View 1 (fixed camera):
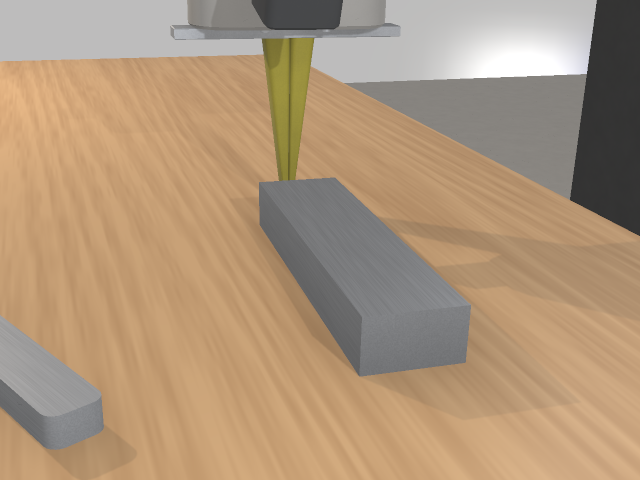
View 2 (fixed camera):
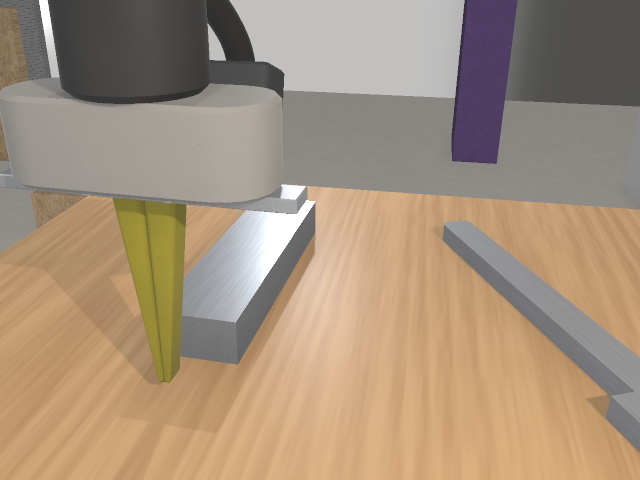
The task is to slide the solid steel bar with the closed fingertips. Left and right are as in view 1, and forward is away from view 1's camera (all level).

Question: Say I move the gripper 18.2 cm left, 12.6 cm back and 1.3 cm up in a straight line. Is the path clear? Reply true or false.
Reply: true
